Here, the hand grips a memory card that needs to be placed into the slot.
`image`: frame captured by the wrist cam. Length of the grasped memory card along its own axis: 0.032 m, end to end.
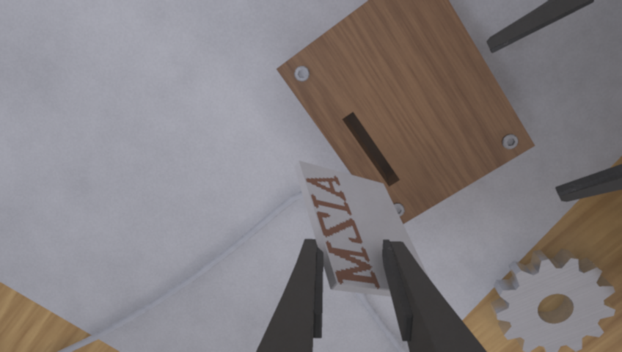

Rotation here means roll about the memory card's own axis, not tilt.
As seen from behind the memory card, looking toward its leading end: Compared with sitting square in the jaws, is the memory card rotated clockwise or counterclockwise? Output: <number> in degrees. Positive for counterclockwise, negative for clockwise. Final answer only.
-30

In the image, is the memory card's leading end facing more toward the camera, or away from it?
Away

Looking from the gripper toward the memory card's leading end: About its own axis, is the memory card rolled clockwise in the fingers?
Yes
